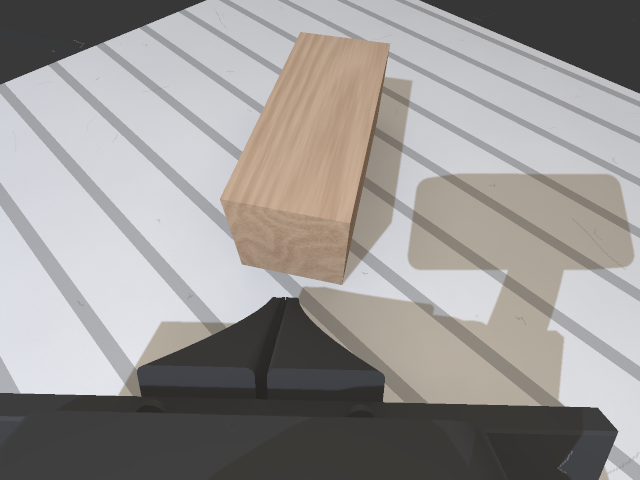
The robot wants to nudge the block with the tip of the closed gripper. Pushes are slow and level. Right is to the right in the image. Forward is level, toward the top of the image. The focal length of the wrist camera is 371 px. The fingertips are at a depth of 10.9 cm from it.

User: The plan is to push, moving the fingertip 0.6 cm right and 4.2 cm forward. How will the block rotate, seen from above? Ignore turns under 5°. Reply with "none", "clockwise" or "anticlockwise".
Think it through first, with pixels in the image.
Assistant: The push goes from (285, 318) to (309, 206).
In the image, it goes mostly up.
The center of mass is at (319, 148). Projected to the push's height, it's at (319, 164).
The push's line passes through the center of mass.
Pushing up, through the center of mass, slides it with almost no turn.
Answer: none

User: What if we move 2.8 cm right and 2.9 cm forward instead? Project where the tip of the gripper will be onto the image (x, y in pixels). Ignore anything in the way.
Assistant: (373, 236)

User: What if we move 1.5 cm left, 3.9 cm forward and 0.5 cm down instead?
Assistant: (251, 221)

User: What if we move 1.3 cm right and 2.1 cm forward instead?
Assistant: (328, 258)
